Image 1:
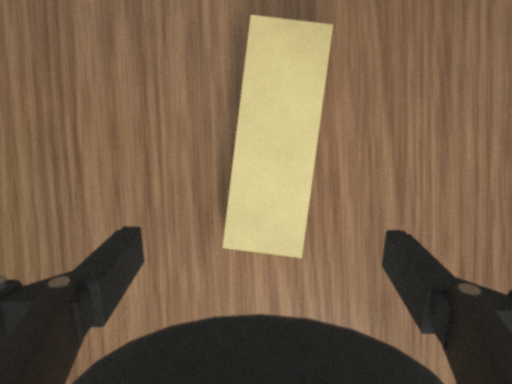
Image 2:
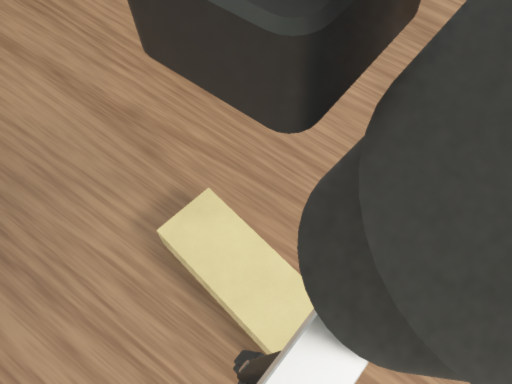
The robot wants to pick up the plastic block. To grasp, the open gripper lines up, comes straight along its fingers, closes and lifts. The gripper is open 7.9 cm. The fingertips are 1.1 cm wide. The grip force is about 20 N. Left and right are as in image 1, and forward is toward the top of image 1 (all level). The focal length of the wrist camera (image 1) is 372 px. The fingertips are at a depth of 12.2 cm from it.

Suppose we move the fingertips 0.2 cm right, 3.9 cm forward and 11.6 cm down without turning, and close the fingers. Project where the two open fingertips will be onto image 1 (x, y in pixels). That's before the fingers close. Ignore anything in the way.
(204, 147) and (328, 148)

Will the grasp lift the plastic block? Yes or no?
Yes
